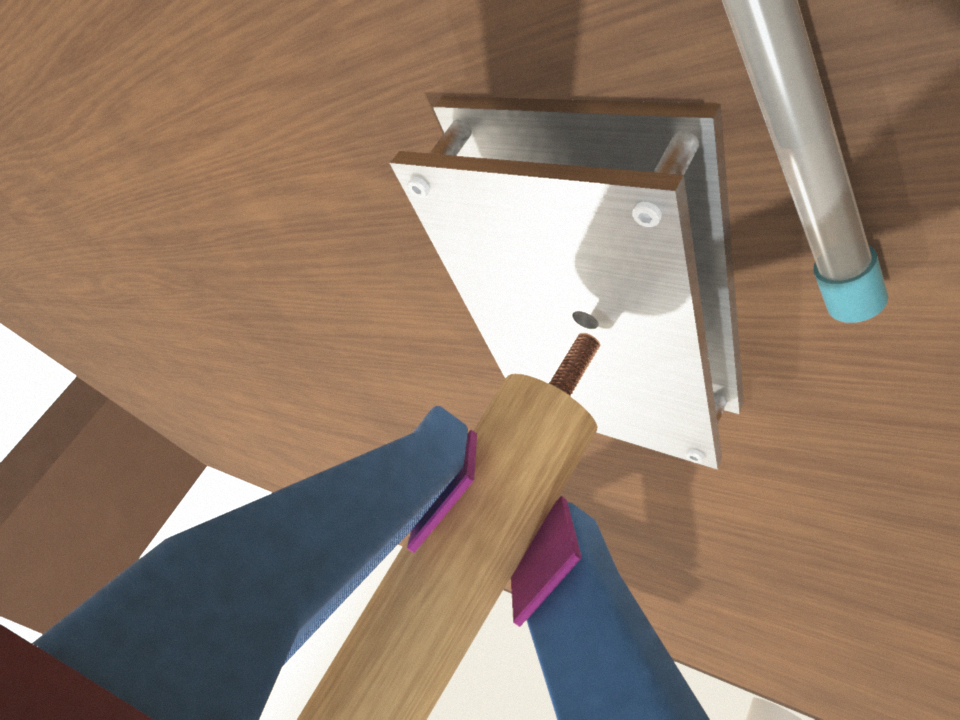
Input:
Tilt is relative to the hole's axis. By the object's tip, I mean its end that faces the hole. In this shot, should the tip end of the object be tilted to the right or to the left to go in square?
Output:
It should be tilted to the left.
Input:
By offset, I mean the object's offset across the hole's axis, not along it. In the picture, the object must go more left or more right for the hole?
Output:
More left
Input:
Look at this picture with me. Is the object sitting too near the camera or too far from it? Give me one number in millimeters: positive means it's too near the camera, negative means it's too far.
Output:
-1.0 mm
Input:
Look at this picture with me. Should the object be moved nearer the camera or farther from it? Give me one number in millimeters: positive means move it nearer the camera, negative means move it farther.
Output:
+1.0 mm
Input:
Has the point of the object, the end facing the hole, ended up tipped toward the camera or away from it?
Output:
Toward the camera
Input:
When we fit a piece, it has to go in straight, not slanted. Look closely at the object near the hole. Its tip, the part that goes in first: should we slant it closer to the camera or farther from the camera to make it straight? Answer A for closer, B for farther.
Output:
B
